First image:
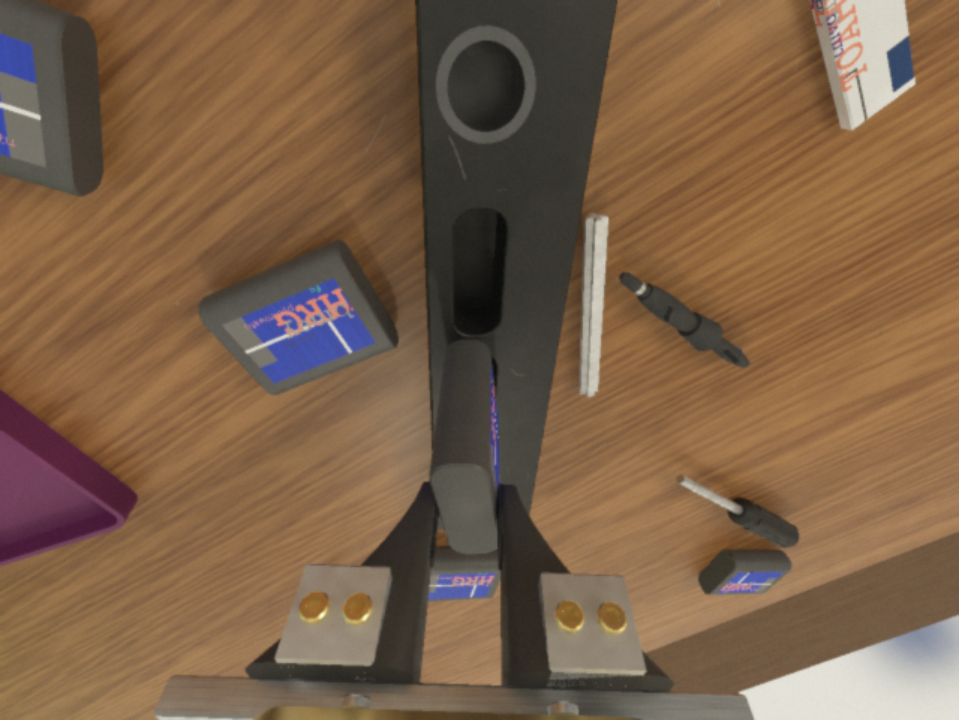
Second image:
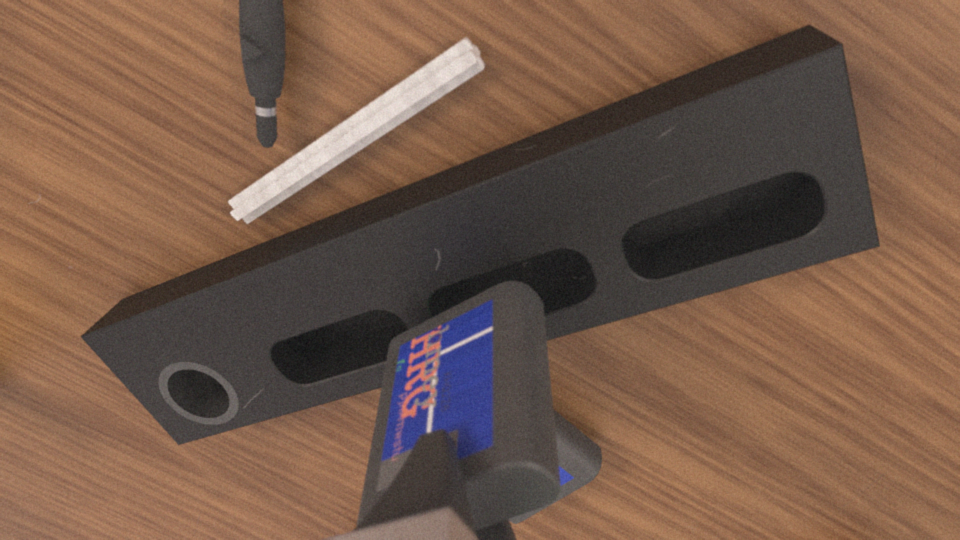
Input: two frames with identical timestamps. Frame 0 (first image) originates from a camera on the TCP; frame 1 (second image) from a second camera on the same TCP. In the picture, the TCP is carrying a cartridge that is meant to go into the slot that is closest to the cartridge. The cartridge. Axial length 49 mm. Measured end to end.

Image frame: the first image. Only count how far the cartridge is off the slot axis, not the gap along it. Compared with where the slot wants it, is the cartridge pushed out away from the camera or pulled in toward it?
Pulled in
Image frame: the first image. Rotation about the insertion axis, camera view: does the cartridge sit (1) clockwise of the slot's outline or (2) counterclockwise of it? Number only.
2
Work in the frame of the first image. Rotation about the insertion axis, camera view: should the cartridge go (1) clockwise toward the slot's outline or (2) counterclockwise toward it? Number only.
1
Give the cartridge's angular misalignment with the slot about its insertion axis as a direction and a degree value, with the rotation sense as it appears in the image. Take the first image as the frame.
anticlockwise 8.8 deg
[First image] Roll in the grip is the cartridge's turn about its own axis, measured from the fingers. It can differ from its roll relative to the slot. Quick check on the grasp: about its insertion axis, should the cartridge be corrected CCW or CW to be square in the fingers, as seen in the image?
CW
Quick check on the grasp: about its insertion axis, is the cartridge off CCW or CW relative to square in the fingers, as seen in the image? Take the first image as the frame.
CCW
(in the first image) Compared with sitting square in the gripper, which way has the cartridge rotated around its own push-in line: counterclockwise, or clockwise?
It has rotated counterclockwise, by 8.8 degrees.
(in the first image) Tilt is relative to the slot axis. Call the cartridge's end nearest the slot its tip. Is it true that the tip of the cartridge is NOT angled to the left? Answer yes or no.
yes
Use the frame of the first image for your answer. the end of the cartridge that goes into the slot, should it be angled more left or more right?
left
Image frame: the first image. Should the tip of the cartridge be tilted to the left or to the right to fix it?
The tip should be tilted to the left.
